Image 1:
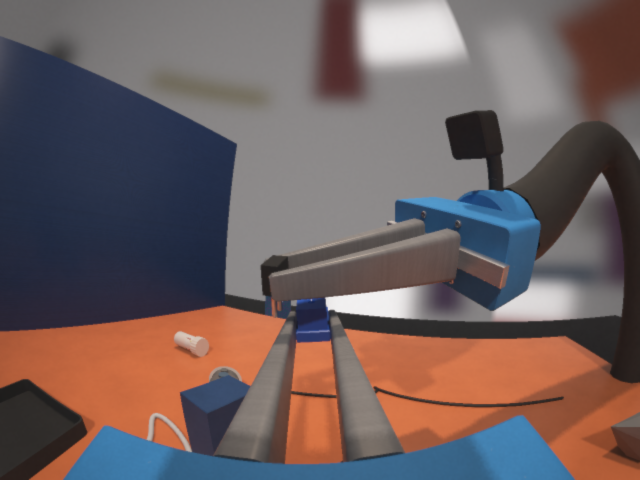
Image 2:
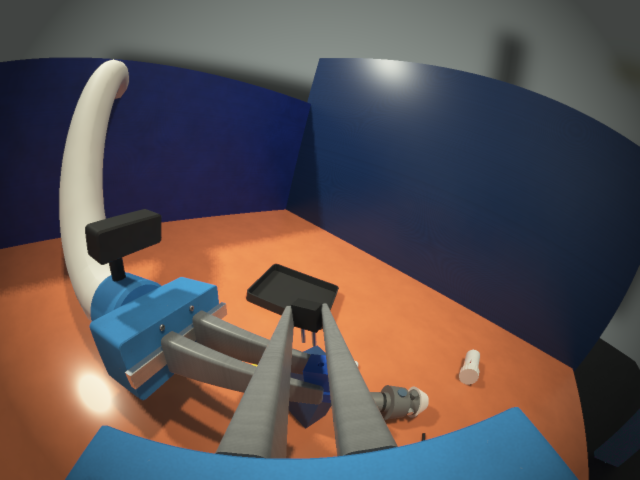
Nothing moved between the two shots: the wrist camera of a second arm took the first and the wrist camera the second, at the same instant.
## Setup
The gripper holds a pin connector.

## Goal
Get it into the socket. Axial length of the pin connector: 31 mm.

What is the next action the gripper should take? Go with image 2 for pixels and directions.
Tilt the pin connector's rear end 5° farther from the camera, pivoting on its tip. Turn it 12° counterclockwise, as seen from its rear end. Move the pin connector 10 mm right and 23 mm closer to the camera. Then push it straight in.
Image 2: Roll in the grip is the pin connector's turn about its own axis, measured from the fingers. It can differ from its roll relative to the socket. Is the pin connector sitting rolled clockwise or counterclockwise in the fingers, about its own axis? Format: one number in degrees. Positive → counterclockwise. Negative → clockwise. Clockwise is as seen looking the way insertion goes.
-29
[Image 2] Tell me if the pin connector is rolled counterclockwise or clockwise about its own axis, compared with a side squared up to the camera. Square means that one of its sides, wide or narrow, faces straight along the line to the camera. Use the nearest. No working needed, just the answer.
Clockwise
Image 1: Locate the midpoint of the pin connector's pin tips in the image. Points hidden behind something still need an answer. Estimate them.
(277, 312)
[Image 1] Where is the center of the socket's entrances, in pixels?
(311, 298)
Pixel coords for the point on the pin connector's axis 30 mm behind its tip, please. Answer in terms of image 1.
(274, 262)
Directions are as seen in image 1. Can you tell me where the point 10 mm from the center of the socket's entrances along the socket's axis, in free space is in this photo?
(310, 283)
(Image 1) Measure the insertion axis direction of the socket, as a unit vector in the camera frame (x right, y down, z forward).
[0.05, 0.96, 0.29]
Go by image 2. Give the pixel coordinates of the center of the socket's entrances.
(327, 364)
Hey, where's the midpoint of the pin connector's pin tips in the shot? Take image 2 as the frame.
(309, 343)
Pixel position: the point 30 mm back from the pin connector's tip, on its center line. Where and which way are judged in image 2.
(306, 305)
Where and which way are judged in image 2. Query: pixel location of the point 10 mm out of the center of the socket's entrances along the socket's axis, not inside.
(326, 351)
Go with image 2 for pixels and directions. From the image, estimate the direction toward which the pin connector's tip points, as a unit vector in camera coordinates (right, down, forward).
[0.03, 0.96, 0.28]
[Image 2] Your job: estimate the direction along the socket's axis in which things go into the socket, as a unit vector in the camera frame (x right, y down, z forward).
[0.06, 0.98, 0.20]
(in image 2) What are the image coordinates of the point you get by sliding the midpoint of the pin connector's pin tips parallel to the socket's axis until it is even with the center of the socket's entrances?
(309, 344)
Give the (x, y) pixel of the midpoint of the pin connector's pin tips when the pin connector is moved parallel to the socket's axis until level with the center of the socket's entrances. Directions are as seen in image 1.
(277, 314)
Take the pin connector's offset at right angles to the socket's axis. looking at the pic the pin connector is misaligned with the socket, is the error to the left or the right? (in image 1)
to the left
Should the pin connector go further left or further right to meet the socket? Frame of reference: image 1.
right
